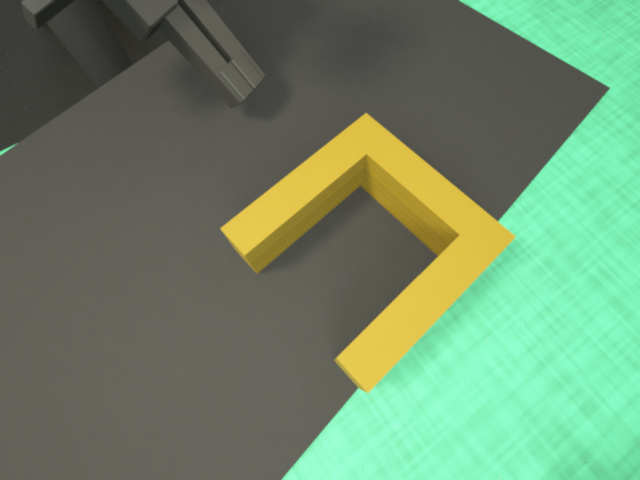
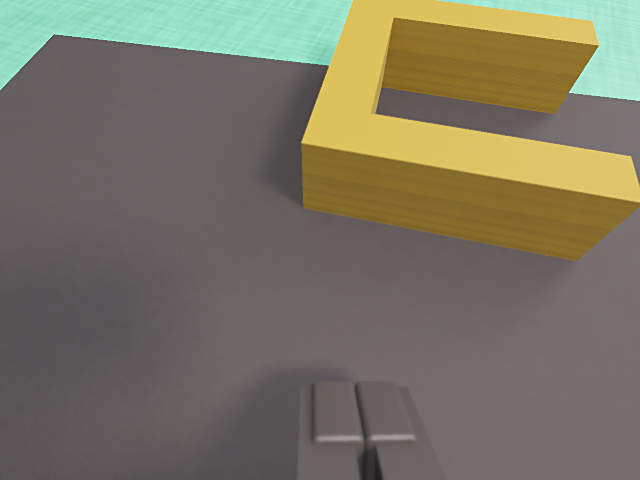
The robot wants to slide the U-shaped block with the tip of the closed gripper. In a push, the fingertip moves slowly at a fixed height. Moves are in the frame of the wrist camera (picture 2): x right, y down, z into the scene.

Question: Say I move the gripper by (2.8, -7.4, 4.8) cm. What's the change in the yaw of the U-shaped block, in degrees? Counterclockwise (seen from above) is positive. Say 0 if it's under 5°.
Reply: 0

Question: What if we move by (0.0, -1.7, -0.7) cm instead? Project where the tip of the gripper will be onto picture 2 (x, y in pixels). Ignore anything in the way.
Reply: (355, 353)

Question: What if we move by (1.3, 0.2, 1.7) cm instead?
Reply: (393, 394)
